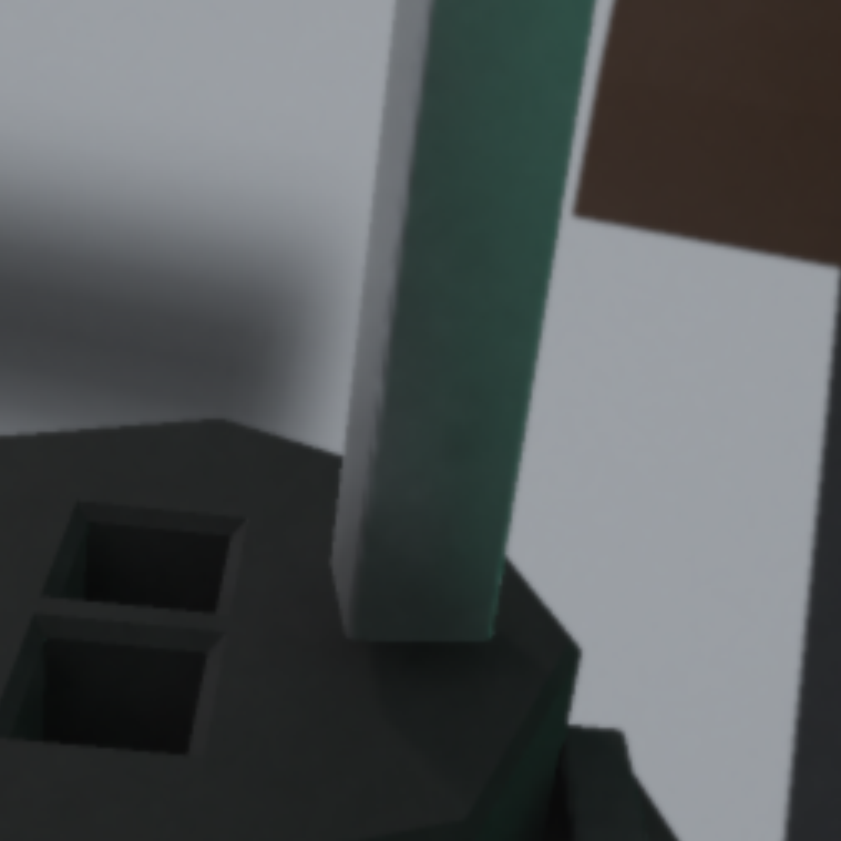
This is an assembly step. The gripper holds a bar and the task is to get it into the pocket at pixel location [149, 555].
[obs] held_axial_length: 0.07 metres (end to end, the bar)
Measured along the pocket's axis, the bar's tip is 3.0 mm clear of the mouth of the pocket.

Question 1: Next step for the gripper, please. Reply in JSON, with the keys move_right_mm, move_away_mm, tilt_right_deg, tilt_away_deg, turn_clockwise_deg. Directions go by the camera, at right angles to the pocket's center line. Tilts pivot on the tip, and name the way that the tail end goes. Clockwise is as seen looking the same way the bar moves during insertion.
{"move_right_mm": -18.6, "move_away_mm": 7.2, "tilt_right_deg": 0, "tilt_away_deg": 0, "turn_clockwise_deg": 9}
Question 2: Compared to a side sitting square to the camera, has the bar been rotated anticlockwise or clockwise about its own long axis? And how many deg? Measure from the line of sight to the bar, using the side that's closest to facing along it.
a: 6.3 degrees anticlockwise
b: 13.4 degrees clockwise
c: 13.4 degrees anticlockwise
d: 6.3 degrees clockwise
c
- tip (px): (409, 597)
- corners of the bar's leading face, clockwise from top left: (329, 557), (466, 559), (494, 641), (346, 640)
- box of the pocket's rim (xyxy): [58, 509, 232, 604]
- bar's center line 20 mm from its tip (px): (445, 334)
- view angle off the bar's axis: 56.9 degrees
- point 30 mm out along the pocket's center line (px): (174, 165)
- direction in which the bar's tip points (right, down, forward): [-0.12, 0.91, 0.39]
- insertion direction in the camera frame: [-0.12, 0.91, 0.39]
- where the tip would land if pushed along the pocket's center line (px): (404, 634)
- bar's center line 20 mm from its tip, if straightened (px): (445, 334)
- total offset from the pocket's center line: 19.9 mm
